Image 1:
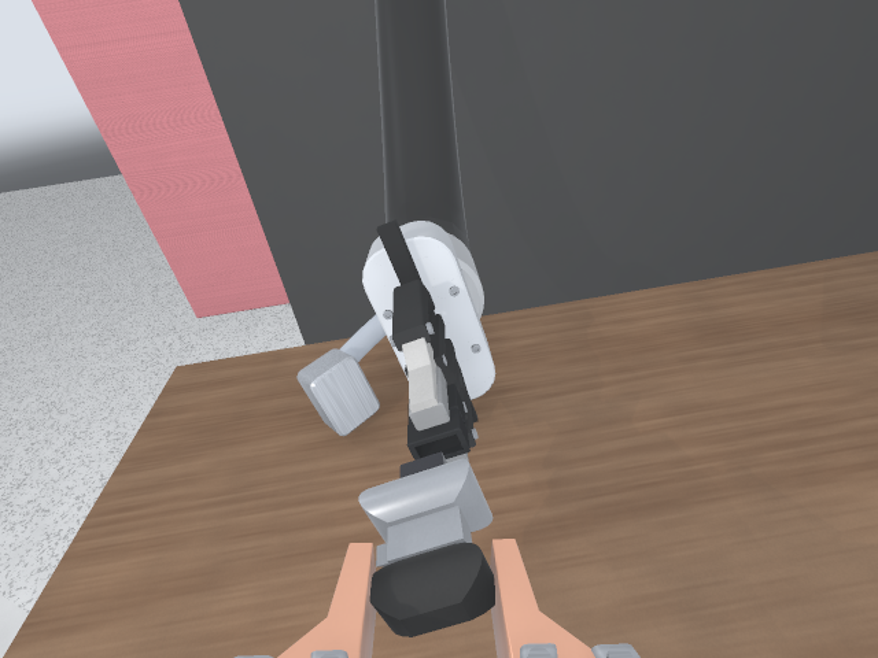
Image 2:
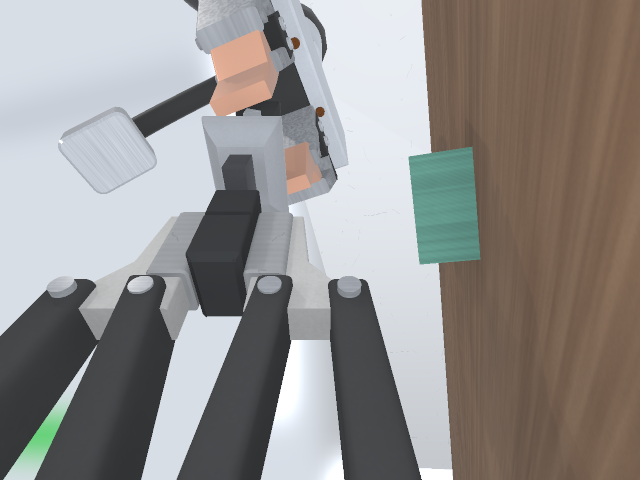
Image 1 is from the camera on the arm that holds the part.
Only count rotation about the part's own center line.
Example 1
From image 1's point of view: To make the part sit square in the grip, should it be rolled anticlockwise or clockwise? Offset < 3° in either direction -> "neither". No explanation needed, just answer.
clockwise

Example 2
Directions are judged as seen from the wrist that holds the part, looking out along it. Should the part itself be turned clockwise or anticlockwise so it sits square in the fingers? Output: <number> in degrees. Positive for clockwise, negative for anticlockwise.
+19.2

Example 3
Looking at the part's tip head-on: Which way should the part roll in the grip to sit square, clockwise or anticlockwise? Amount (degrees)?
19.2° anticlockwise
